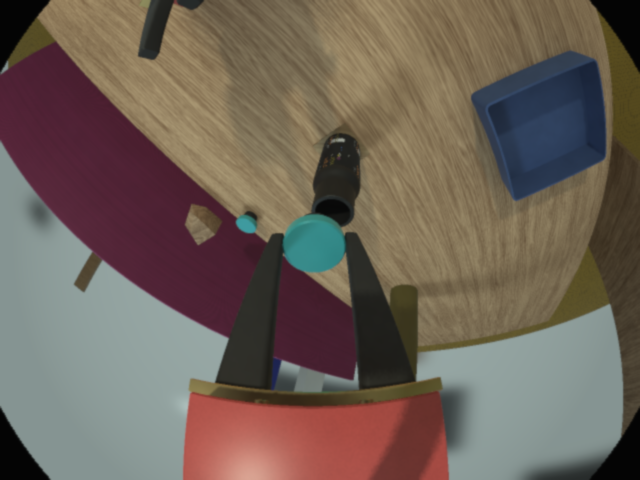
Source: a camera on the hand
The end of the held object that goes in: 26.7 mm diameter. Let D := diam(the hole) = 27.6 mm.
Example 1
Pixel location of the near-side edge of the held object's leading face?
(316, 212)

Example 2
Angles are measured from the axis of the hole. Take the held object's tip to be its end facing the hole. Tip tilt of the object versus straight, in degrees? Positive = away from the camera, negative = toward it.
+17°

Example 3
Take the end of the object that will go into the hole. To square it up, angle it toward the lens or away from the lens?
Toward the lens

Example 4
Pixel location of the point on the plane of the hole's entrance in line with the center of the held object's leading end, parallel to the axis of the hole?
(319, 206)

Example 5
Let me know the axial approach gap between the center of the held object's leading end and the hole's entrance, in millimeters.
24.3

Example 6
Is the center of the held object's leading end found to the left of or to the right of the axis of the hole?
Left

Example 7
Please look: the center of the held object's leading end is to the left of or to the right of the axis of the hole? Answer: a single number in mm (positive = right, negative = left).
-10.7

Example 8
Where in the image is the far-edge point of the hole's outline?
(330, 225)

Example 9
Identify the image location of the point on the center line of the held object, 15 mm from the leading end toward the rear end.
(314, 241)

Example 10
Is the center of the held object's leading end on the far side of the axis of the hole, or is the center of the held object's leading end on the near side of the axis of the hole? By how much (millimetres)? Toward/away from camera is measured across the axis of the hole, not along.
4.6 mm to the near side

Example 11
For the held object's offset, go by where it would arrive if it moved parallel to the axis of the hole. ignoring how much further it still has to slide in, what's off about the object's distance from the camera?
it's too close

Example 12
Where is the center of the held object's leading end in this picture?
(314, 229)

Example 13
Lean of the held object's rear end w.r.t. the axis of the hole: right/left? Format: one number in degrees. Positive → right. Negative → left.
6

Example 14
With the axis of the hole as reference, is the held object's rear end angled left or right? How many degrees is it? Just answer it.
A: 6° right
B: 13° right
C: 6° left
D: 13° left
A

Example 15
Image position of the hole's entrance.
(332, 213)

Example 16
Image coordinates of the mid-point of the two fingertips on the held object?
(314, 237)

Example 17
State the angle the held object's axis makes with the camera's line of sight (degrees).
29

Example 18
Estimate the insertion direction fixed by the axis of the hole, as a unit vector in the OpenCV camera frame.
[0.13, -0.74, 0.66]
